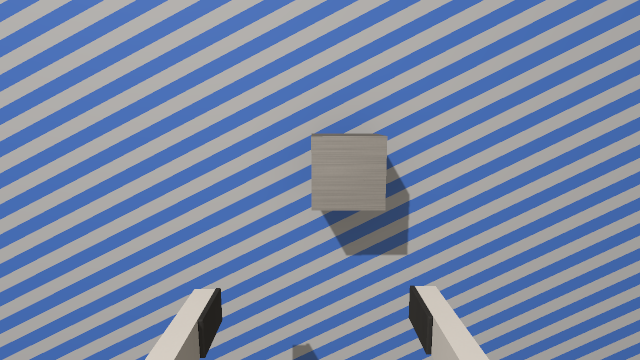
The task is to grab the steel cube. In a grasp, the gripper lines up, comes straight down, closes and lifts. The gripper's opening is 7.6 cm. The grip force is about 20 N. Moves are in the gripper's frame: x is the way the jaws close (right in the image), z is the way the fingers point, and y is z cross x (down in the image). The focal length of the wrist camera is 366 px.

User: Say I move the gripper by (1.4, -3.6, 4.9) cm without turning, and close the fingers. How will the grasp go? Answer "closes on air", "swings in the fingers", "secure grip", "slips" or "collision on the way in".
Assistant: secure grip
